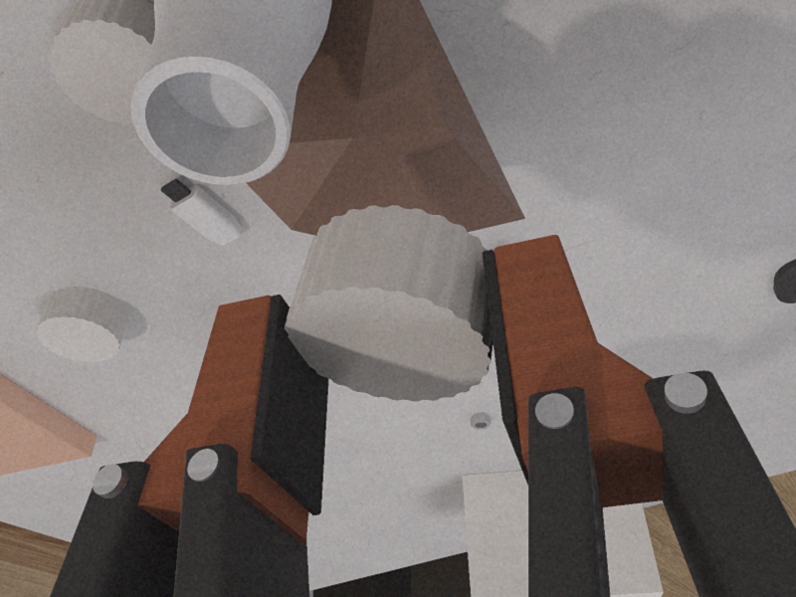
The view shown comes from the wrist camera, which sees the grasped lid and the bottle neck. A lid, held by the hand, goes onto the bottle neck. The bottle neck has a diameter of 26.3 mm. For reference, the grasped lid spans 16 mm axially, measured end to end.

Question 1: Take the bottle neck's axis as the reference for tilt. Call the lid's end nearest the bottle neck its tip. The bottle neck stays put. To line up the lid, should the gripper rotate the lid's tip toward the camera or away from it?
Rotate the tip 5° away from the camera.
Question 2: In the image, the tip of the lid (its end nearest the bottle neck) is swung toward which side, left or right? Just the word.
right
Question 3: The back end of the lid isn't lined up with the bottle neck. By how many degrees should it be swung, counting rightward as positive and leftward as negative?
+10°
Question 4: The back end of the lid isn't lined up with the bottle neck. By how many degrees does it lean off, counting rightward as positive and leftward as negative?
-10°
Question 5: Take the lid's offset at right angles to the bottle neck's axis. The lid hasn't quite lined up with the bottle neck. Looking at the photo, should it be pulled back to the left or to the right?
It should be pulled back to the left.
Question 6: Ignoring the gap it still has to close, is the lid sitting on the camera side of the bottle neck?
No
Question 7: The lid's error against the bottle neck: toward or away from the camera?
Away
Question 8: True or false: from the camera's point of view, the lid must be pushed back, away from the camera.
False
